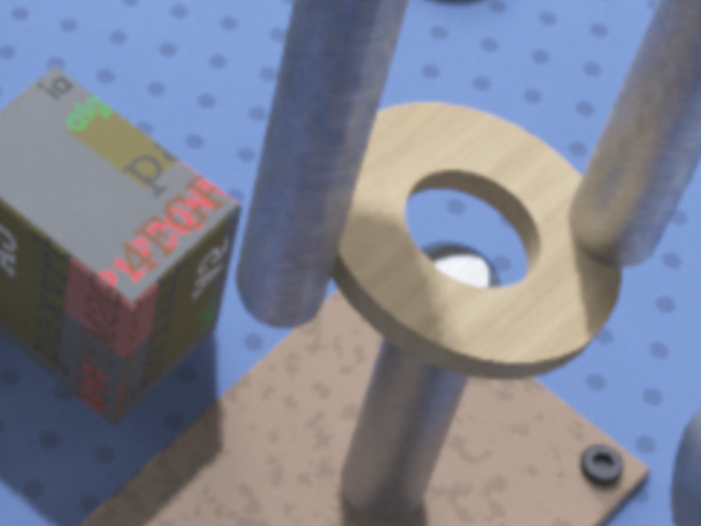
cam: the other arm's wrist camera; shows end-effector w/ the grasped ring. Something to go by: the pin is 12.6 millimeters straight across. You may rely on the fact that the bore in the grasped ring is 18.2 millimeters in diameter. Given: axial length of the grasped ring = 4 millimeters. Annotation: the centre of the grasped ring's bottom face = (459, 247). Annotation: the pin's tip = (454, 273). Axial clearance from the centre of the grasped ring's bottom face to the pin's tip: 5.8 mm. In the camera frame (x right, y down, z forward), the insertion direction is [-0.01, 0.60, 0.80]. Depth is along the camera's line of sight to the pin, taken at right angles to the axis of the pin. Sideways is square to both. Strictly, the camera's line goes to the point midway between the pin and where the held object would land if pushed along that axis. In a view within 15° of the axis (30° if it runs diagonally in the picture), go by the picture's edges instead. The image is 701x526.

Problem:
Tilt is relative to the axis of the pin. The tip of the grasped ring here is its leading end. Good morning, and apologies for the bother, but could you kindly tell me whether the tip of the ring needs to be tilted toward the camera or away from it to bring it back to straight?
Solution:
Away
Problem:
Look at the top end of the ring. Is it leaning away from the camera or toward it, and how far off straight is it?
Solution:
Away from the camera, 7 degrees
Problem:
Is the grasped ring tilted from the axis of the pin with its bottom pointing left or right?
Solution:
left
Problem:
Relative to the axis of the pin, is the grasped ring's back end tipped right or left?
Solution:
right
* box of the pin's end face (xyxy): [421, 245, 488, 301]
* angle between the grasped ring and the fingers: 15 degrees
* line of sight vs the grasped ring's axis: 43 degrees
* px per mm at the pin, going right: 8.0
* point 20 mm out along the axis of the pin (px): (485, 185)
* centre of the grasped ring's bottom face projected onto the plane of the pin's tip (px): (451, 272)
